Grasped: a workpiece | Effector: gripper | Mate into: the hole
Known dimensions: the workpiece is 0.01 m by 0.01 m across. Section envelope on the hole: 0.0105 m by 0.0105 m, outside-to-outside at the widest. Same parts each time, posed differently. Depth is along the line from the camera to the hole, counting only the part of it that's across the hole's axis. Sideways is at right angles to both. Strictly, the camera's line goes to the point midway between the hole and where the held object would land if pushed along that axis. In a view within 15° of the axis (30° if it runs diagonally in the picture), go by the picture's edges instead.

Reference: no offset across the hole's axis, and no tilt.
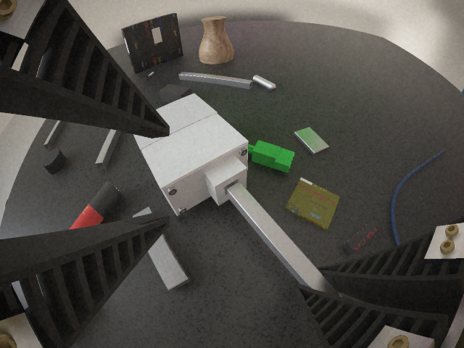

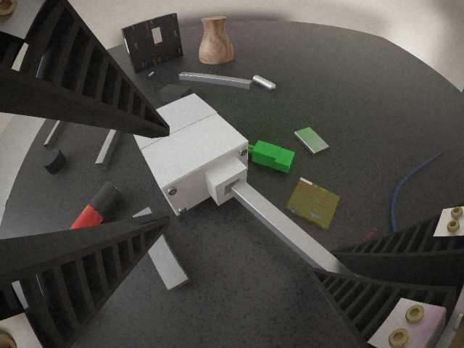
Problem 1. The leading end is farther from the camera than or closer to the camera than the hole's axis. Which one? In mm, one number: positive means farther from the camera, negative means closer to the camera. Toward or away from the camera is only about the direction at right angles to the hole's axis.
2.3

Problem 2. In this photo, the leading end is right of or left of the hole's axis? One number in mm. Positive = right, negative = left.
2.8

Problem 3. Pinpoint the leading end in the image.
[237, 187]

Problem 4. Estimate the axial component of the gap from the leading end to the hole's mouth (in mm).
0.8 mm
